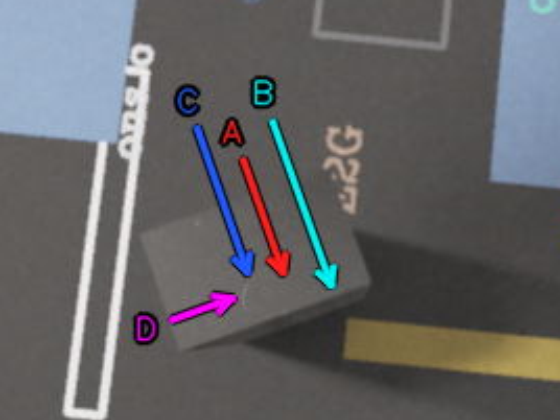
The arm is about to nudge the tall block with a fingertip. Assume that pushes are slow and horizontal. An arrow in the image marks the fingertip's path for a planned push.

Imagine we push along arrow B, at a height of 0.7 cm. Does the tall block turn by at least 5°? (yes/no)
yes
